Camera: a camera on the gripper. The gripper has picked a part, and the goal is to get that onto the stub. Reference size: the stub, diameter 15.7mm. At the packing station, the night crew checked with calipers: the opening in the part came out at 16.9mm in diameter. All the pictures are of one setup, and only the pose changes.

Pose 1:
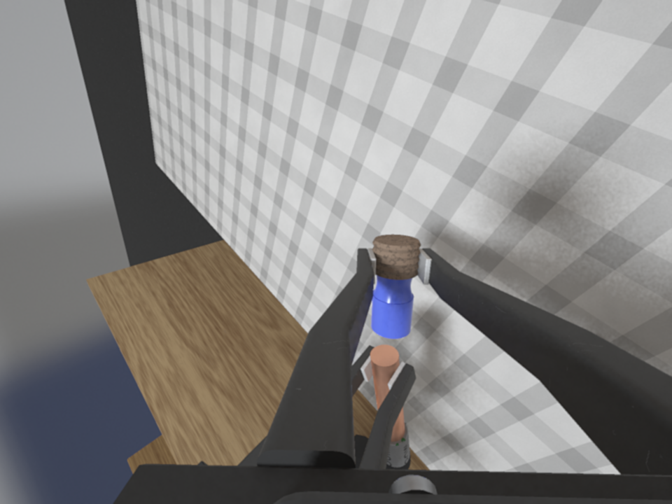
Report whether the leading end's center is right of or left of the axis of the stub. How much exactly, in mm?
right, 4.7 mm
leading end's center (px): (390, 327)
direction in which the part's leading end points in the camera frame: [0.01, 0.95, 0.31]

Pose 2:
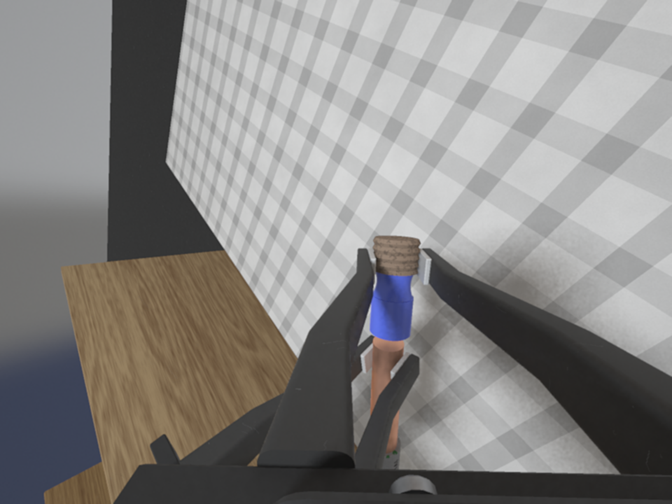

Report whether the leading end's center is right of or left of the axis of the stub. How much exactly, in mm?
right, 0.3 mm
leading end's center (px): (389, 331)
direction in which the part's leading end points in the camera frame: [-0.04, 0.98, 0.17]

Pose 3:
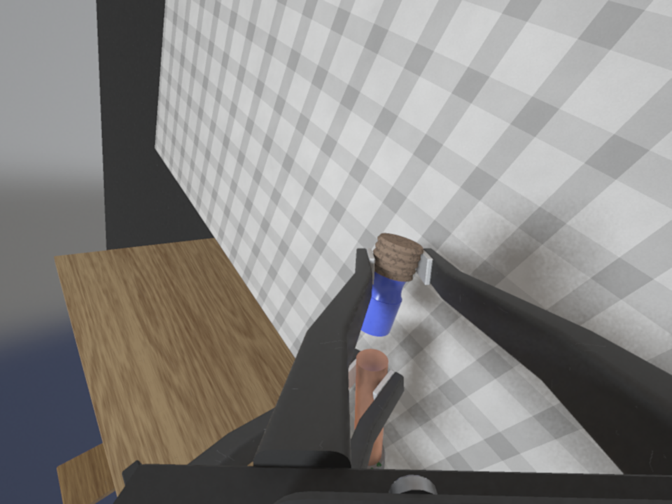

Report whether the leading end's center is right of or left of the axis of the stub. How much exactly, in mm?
left, 1.2 mm
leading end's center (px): (371, 324)
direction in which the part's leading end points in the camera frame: [-0.25, 0.91, 0.33]

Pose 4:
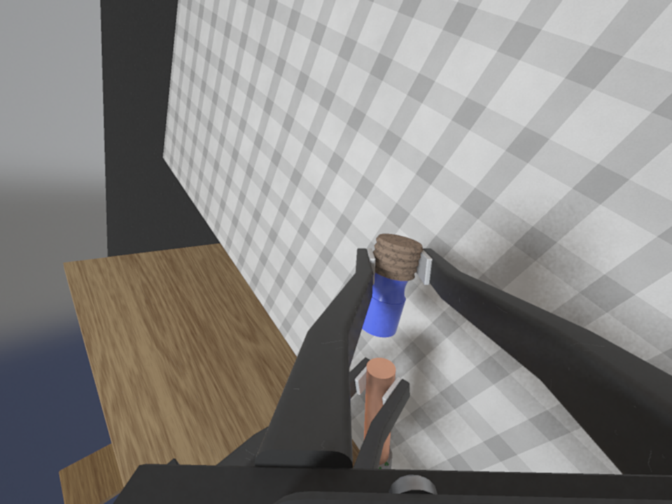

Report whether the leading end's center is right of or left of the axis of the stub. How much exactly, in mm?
left, 3.2 mm
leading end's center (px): (377, 325)
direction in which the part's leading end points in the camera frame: [-0.18, 0.93, 0.33]

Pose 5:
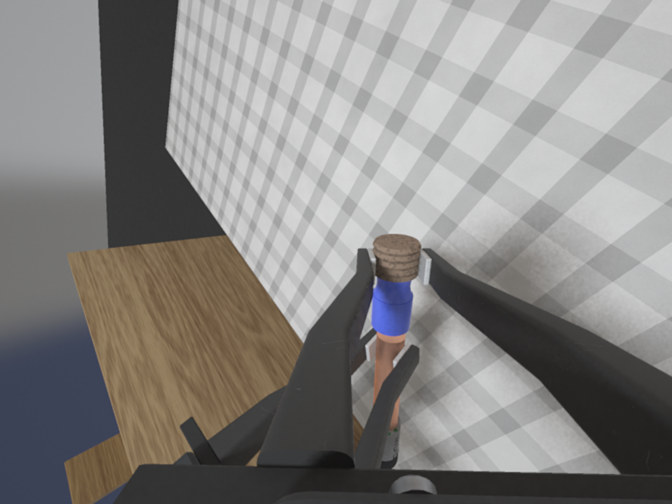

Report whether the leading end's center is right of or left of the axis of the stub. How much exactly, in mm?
left, 0.8 mm
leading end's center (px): (390, 323)
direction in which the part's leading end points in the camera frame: [0.02, 0.92, 0.40]

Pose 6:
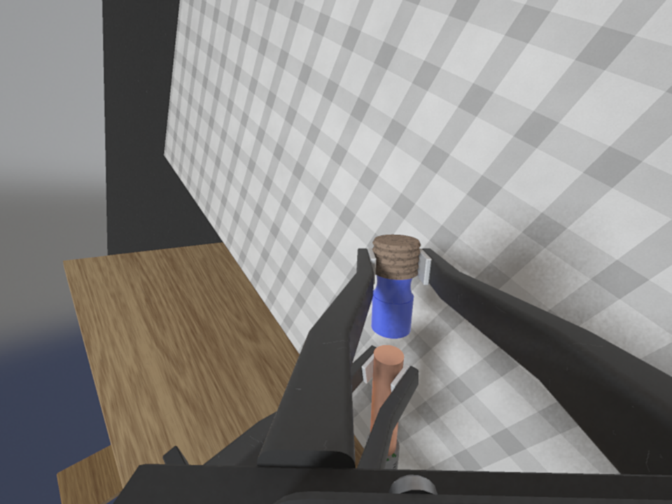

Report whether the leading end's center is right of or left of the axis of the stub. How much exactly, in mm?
0.0 mm
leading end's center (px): (390, 327)
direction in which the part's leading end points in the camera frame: [0.01, 0.95, 0.31]

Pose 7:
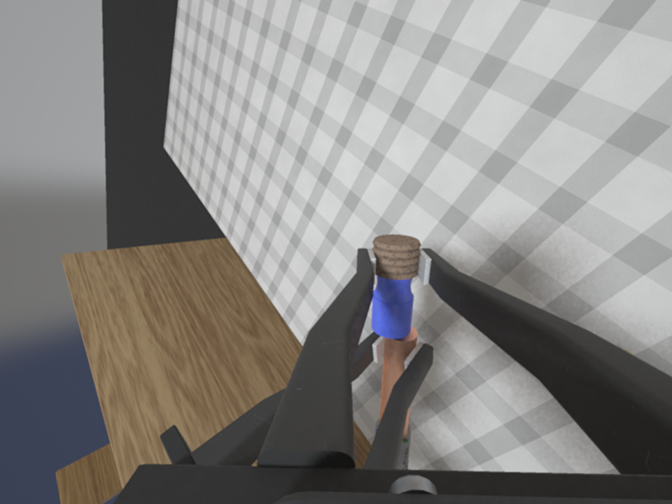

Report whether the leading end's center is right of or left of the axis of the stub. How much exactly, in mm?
left, 5.3 mm
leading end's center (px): (390, 327)
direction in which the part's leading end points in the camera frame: [0.01, 0.95, 0.31]

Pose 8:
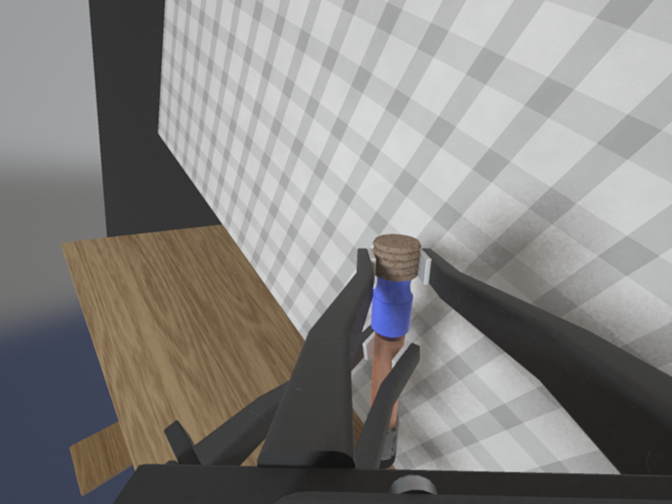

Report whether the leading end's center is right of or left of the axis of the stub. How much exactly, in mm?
left, 0.3 mm
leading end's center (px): (389, 324)
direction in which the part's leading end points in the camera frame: [0.01, 0.93, 0.37]
